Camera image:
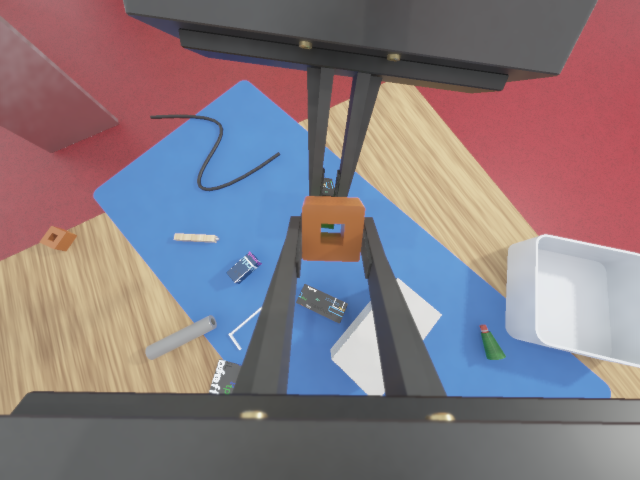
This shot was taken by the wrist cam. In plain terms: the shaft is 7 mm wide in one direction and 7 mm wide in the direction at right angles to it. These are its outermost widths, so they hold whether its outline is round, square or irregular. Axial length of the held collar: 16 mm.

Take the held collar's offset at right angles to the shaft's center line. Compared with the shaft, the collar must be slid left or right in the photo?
Left
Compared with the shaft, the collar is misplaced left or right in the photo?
Right
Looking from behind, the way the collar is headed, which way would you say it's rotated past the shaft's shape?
Counterclockwise.
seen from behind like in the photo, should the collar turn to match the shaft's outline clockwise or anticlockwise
clockwise
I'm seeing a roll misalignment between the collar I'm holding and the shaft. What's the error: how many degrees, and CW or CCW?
6° CCW
